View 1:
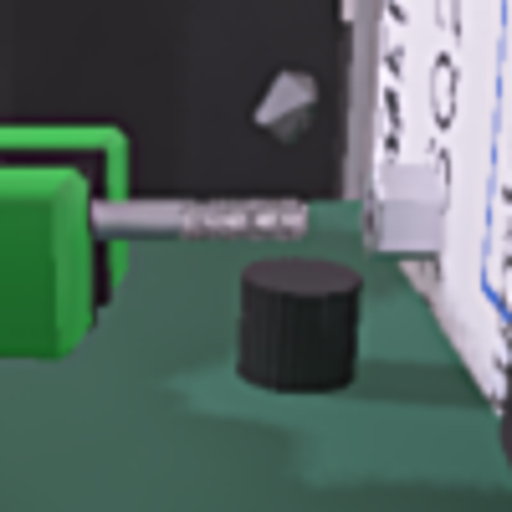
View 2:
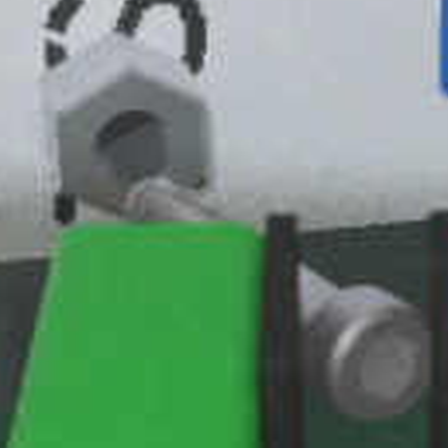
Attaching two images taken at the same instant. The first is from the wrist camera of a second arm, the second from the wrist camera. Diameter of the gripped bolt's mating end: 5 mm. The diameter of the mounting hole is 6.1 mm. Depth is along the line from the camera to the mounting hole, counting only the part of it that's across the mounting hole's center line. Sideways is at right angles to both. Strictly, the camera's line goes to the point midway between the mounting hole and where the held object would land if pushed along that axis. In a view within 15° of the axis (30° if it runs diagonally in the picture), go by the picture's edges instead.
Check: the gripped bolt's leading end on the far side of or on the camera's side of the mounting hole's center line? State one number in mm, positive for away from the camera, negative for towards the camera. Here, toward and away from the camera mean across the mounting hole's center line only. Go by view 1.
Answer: 0.4

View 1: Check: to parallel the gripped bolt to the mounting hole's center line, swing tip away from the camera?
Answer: no

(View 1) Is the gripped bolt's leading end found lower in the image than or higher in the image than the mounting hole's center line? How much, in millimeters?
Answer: 1.2 mm lower

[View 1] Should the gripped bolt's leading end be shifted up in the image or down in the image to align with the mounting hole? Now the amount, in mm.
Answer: 1.2 mm up

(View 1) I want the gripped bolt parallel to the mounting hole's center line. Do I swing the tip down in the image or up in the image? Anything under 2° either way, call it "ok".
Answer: ok
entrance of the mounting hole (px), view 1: [370, 213]
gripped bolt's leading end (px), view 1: [301, 221]
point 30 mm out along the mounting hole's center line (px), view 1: [142, 210]
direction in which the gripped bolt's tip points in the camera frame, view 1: [0.97, 0.00, 0.26]
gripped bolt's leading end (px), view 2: [154, 208]
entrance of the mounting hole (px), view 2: [133, 147]
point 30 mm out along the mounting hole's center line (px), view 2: [210, 315]
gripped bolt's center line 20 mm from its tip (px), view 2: [282, 295]
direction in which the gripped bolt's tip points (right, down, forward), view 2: [-0.48, -0.30, 0.83]
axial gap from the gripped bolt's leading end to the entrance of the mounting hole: 9.1 mm
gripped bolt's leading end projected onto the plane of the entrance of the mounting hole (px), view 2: [133, 162]
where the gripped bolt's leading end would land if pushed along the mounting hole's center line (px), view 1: [369, 221]

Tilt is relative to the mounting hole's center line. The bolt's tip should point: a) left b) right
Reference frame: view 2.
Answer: b

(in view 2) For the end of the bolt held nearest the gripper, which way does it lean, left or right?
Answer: right
